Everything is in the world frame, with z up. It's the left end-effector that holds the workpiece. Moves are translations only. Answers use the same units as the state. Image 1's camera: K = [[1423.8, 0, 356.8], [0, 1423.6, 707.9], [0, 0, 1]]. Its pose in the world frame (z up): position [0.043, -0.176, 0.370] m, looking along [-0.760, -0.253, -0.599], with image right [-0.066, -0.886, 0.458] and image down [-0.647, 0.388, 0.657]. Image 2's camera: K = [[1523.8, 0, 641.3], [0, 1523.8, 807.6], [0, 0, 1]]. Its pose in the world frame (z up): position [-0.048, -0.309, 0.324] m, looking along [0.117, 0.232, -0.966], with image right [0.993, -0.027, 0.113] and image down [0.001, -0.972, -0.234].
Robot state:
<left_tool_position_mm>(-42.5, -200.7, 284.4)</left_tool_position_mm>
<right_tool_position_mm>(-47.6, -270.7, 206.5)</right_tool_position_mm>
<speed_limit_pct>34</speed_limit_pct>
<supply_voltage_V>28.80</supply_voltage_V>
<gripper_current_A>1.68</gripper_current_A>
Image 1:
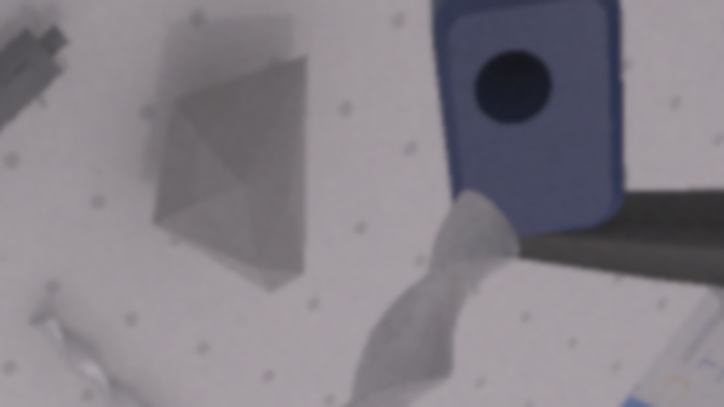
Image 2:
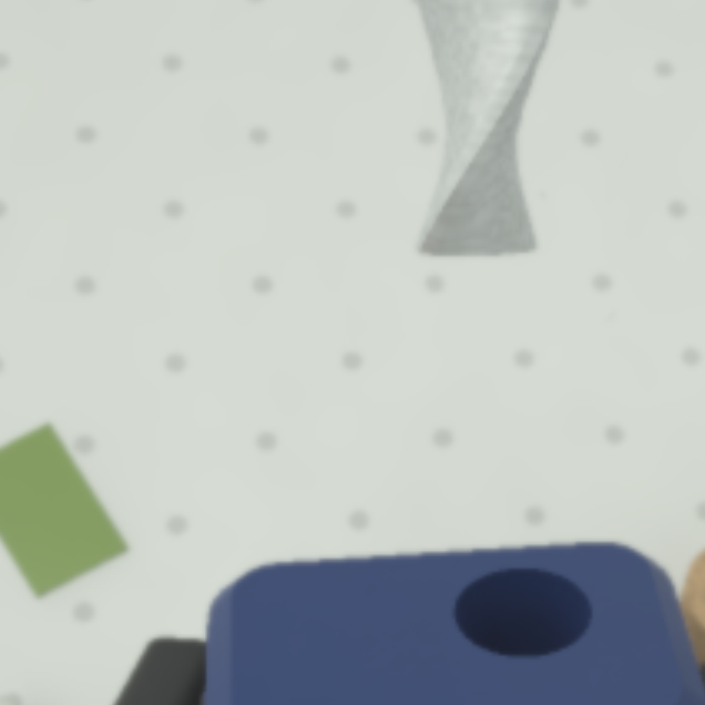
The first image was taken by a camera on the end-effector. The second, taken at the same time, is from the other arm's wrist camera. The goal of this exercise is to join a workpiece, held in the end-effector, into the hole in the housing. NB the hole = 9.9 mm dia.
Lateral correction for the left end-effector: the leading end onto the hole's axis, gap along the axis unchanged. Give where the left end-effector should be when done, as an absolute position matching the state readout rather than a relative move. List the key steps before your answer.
Now at (-42.5, -200.7, 284.4)
Move by (2.6, -3.1, 1.9)
x: -42.5 + 2.6 = -39.9
y: -200.7 - 3.1 = -203.8
z: 284.4 + 1.9 = 286.3
=> (-39.9, -203.8, 286.3)

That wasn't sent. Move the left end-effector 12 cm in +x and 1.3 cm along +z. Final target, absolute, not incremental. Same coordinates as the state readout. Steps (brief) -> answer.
Now at (-42.5, -200.7, 284.4)
Move by (120.0, 0.0, 13.0)
x: -42.5 + 120.0 = 77.5
y: -200.7 + 0.0 = -200.7
z: 284.4 + 13.0 = 297.4
=> (77.5, -200.7, 297.4)
